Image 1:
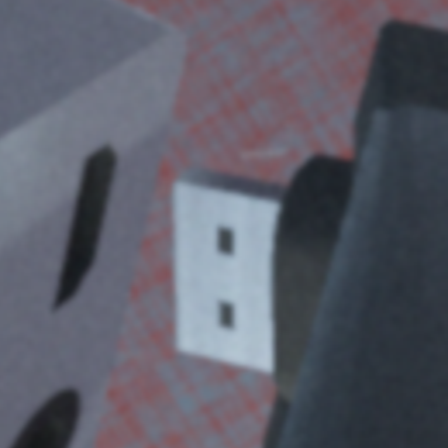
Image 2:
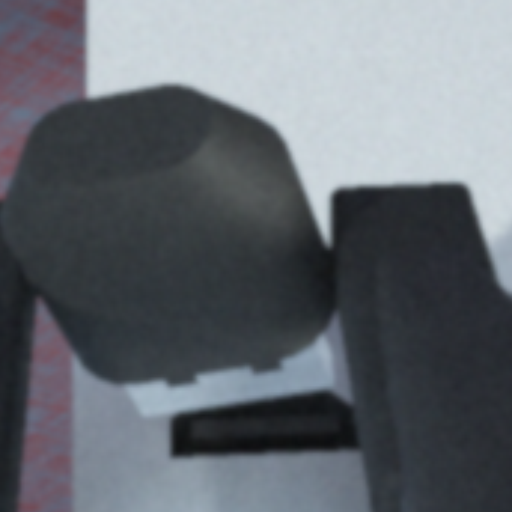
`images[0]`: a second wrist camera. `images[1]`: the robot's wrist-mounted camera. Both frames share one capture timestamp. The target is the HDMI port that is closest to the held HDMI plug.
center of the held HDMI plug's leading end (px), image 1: [186, 252]
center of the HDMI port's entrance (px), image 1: [87, 223]
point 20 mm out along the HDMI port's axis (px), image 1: [311, 347]
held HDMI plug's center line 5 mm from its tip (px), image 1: [248, 265]
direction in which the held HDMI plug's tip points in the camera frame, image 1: [-0.92, -0.16, 0.35]
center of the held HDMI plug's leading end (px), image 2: [237, 375]
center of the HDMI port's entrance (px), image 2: [265, 422]
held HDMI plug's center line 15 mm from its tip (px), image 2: [181, 264]
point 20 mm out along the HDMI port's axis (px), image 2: [270, 303]
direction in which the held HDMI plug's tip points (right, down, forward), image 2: [0.26, 0.68, 0.68]
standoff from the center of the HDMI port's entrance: 8.5 mm
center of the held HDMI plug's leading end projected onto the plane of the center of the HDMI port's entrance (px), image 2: [237, 422]
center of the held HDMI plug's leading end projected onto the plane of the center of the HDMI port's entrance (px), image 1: [92, 200]
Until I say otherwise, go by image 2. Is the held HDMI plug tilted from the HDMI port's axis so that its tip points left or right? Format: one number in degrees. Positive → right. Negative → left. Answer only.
15
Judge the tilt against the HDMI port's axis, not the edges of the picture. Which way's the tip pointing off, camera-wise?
Toward the camera.
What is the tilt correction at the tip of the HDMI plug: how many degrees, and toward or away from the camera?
5° away from the camera
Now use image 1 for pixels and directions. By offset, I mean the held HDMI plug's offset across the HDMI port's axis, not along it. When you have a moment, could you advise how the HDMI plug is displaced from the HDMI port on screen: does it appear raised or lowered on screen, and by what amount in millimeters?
Raised, 1.7 mm
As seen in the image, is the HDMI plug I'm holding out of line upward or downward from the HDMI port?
upward
